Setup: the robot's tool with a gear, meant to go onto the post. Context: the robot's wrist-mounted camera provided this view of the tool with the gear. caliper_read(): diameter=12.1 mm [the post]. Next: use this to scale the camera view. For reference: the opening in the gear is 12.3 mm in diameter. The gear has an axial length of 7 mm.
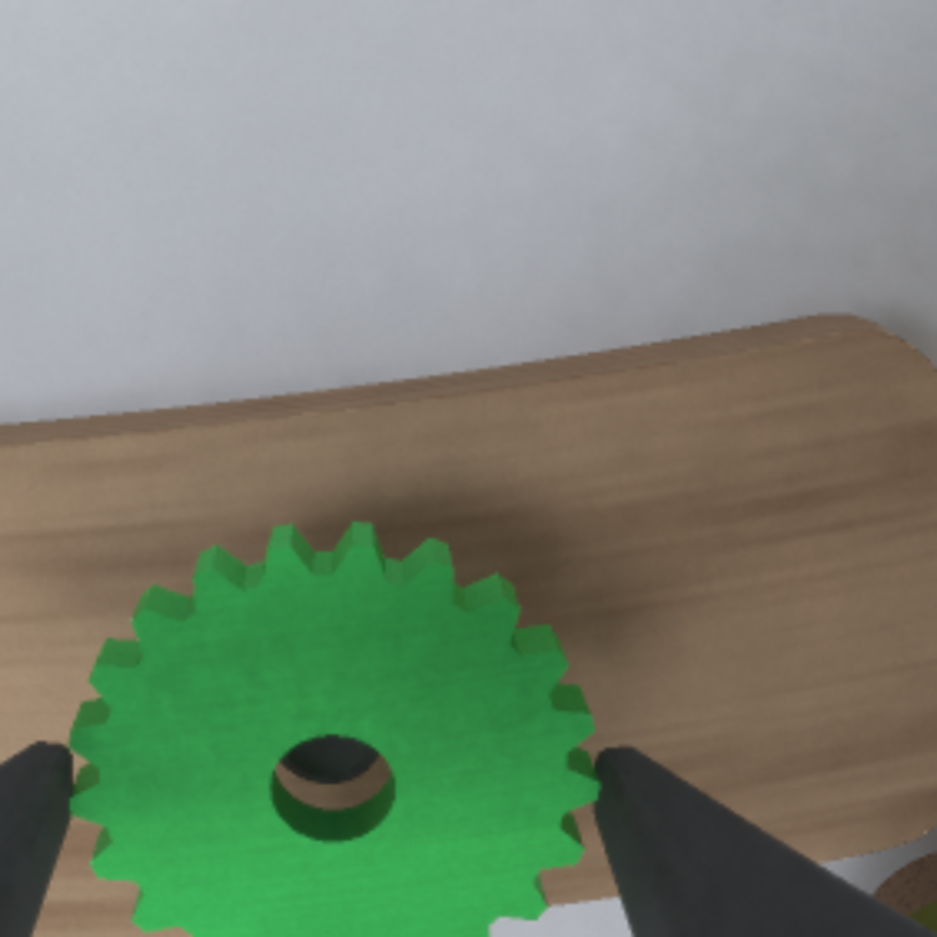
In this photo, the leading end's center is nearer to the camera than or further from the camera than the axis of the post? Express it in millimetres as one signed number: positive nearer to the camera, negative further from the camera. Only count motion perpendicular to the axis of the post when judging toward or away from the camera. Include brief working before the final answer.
Leading end at [333, 757], post at [324, 740]
Gap along the axis ≈ 2.7 mm
Pushed straight on, it lands at [335, 747]
Its miss has a component of 3.6 px further from the camera
Scale that way ≈ 8.45 px/mm
Offset = 3.6 / 8.45 = 0.4 mm
So: -0.4

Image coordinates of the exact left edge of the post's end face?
[284, 731]

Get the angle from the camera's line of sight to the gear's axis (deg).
26°

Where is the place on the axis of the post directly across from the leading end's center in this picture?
[321, 751]
